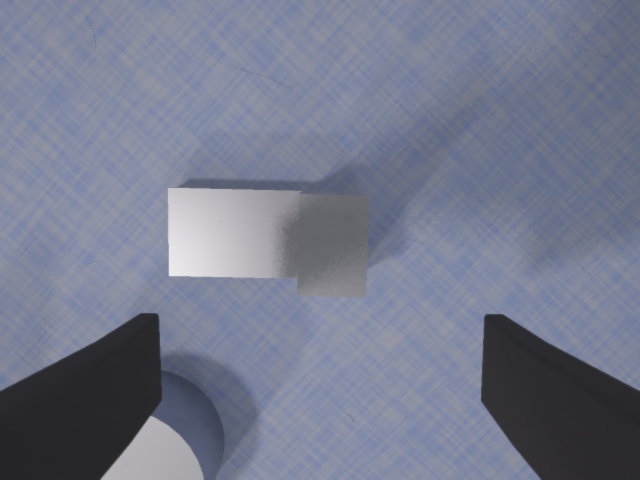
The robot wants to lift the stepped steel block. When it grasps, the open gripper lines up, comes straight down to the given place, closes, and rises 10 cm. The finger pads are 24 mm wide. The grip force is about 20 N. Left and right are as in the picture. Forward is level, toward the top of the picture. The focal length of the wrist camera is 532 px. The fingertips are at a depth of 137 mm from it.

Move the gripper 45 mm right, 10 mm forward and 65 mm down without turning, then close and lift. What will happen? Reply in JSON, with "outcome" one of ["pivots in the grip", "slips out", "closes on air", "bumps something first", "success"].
{"outcome": "bumps something first"}

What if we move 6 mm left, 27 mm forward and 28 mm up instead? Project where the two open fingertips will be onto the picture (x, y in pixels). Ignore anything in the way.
(84, 276) and (498, 277)

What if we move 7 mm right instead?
(188, 358) and (509, 359)

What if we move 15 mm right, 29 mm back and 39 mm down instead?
(241, 402) and (487, 402)

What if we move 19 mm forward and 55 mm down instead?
(205, 254) and (438, 254)
